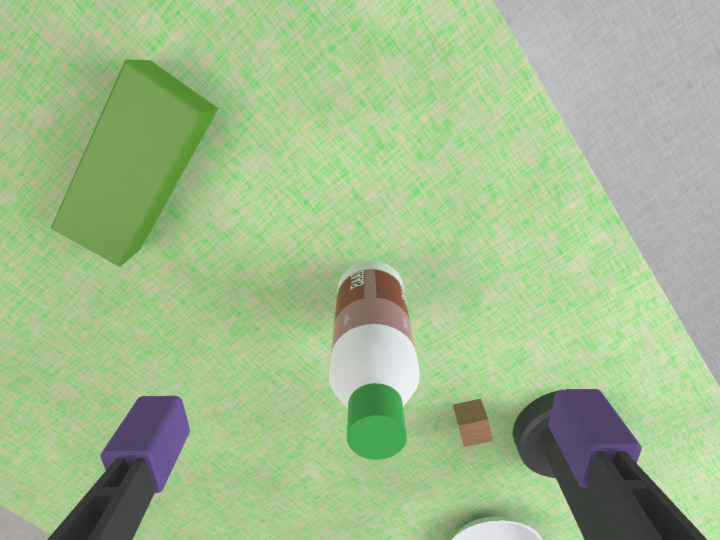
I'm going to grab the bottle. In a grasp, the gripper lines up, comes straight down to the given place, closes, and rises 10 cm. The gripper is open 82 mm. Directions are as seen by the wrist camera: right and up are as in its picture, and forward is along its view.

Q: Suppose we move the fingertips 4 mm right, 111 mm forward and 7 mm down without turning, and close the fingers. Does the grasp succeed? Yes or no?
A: No

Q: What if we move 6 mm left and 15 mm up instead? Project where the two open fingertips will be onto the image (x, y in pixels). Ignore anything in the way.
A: [160, 348] and [524, 341]

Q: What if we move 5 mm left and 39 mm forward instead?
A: [219, 374] and [478, 369]

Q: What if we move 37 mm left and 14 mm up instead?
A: [25, 350] and [387, 344]

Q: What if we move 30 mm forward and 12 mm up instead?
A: [227, 338] and [506, 333]
